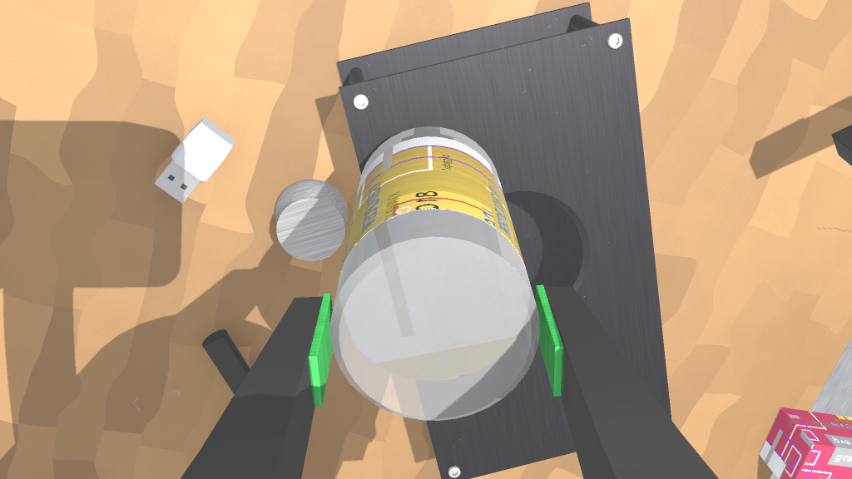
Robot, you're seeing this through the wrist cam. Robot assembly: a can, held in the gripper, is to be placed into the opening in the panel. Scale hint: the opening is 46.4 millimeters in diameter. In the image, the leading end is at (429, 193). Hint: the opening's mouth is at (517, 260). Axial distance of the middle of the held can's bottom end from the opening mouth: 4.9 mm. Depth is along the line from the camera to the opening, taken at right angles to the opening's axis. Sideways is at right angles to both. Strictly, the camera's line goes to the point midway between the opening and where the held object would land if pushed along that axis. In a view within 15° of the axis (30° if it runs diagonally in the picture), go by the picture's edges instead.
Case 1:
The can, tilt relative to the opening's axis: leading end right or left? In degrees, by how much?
Right, 5.3°
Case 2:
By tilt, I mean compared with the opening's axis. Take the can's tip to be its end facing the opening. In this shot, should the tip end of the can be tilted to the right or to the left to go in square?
It should be tilted to the left.
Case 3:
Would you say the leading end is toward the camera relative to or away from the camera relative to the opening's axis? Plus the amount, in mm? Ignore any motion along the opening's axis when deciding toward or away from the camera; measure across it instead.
Toward, 37.5 mm
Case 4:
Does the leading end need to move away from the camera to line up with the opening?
Yes
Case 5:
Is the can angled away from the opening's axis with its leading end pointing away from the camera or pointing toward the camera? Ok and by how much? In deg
Away, 2.9°
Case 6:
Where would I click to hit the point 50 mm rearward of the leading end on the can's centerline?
(432, 258)
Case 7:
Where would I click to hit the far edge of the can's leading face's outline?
(454, 247)
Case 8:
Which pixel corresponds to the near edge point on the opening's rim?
(492, 203)
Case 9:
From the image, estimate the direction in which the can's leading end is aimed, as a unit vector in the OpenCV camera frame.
[-0.01, -0.38, 0.92]
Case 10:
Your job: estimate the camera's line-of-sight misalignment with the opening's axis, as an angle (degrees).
28.1°
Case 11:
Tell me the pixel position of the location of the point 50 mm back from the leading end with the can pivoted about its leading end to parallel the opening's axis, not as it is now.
(452, 259)
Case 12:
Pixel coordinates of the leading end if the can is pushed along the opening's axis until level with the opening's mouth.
(427, 188)
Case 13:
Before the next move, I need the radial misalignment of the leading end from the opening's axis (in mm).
41.3 mm
